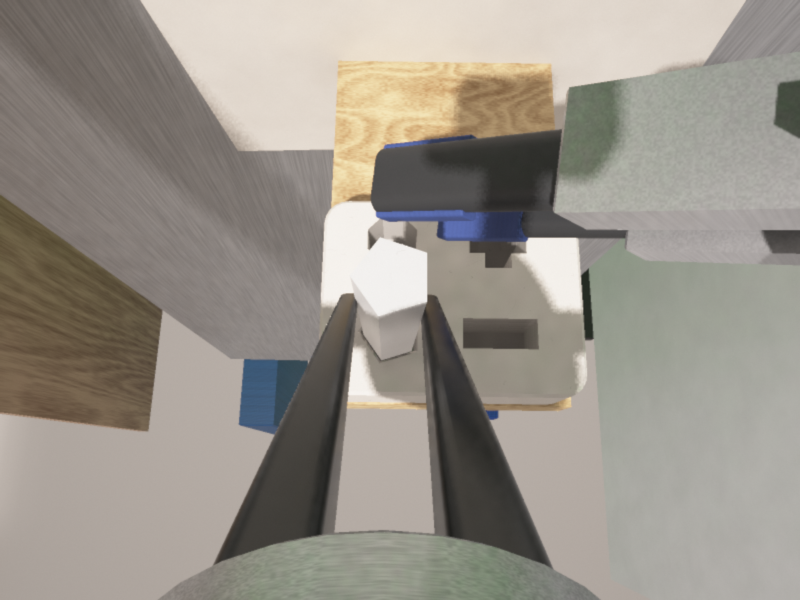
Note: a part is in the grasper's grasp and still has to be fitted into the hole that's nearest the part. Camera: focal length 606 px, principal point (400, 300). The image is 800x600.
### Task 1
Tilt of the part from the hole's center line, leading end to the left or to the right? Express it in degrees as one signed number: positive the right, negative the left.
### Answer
-1.1
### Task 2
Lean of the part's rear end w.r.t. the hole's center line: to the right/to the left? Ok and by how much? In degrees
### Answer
1.1 deg right
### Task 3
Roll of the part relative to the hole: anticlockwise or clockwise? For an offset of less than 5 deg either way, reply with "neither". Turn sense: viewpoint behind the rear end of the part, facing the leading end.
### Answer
neither
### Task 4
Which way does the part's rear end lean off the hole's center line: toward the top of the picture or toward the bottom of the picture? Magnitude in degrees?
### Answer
2.7 deg down
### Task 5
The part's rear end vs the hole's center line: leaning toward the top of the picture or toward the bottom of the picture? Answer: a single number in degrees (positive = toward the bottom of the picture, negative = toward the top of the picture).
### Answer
2.7
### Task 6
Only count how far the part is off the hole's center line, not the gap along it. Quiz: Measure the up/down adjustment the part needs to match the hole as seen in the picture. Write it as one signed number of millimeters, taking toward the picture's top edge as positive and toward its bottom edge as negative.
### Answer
+2.2 mm
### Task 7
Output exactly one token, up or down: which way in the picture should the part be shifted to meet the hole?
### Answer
up
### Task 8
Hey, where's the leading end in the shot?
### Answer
(390, 335)
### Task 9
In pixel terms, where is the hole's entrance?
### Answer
(390, 332)
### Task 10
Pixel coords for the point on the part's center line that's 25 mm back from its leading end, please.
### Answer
(390, 325)
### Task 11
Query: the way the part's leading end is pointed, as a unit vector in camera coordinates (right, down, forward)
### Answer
[-0.02, 0.21, 0.98]
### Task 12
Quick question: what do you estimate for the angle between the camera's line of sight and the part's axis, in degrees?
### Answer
8.9
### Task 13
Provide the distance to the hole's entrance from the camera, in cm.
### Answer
27.2 cm
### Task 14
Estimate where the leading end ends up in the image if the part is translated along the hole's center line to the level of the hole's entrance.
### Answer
(390, 336)
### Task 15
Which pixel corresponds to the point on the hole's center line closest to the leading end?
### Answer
(390, 330)
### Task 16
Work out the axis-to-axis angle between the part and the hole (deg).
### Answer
2.9
